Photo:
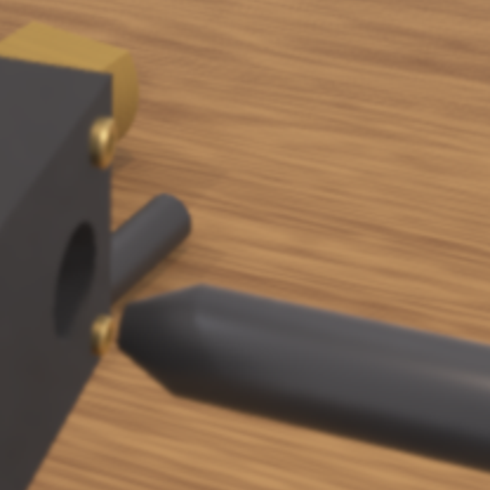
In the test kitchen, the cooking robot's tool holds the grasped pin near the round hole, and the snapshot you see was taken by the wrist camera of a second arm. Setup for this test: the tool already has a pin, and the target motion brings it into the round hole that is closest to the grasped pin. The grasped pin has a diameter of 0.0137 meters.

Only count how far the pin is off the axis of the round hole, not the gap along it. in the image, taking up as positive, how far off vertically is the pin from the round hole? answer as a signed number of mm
-3.8 mm

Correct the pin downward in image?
No

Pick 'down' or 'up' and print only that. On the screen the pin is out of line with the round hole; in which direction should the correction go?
up
